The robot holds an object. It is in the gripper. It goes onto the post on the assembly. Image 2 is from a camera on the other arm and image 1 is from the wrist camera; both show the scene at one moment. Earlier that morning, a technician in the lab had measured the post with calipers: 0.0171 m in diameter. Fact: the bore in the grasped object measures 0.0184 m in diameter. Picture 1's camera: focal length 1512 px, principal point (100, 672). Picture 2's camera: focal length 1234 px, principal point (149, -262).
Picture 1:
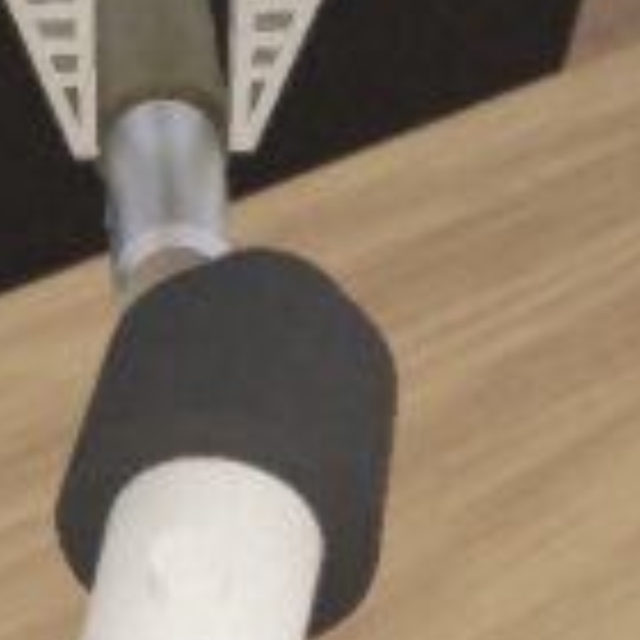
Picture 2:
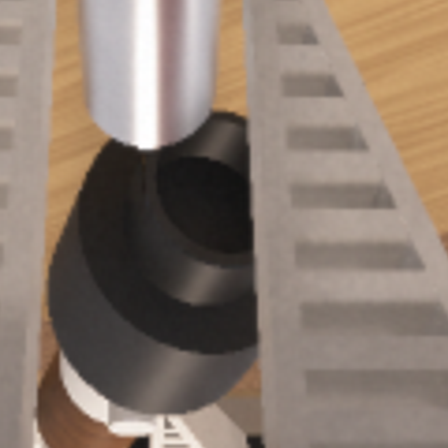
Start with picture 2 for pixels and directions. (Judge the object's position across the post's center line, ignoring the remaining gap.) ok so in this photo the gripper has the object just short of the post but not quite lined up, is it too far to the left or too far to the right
too far to the right
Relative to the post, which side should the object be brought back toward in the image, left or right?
Left
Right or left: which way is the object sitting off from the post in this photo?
right
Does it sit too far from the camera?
No.
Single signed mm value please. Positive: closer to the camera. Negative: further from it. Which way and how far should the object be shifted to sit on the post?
-4.0
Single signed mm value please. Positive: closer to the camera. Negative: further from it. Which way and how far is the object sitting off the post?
4.0
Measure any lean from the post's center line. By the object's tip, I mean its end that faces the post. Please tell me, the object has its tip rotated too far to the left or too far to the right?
Too far to the right.
